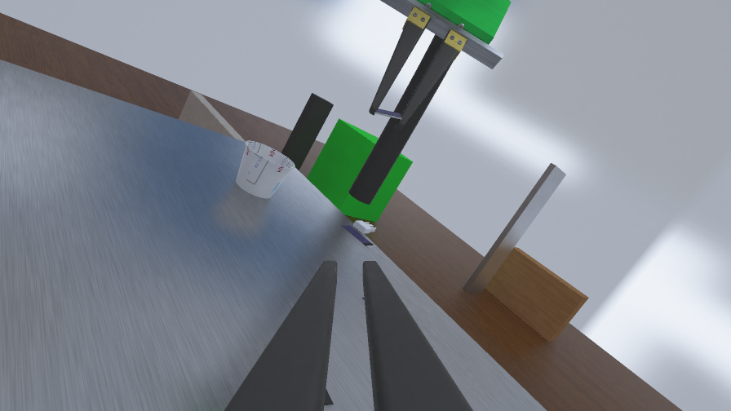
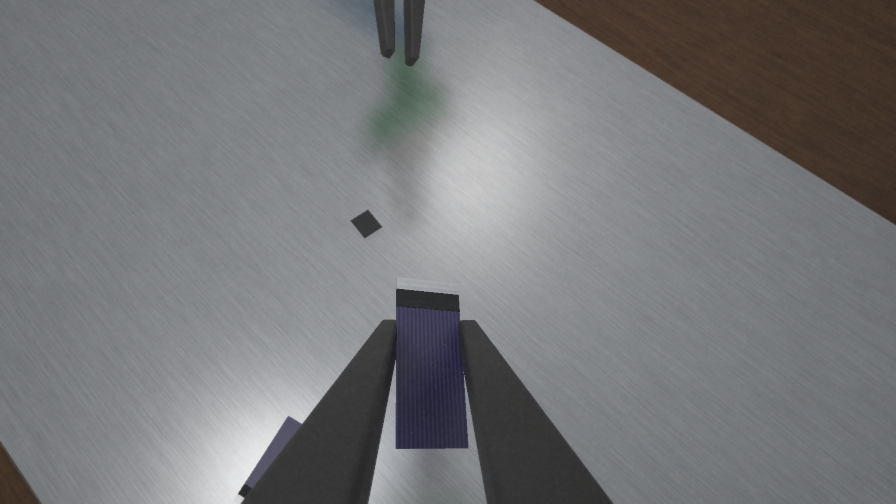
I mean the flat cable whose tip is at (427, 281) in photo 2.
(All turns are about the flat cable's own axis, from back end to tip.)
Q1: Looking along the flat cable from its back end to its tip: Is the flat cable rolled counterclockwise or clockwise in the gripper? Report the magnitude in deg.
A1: 18 degrees clockwise
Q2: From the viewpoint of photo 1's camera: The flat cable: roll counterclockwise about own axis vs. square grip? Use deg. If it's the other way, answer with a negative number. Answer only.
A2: 18
